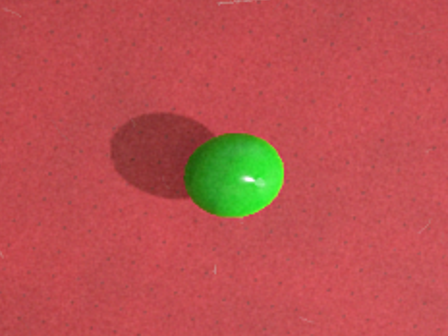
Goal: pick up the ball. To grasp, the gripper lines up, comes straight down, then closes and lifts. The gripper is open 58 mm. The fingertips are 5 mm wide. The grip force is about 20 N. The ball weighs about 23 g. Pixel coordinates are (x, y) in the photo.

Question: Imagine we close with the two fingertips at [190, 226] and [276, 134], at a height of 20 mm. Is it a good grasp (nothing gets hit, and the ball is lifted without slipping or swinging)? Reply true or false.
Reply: true
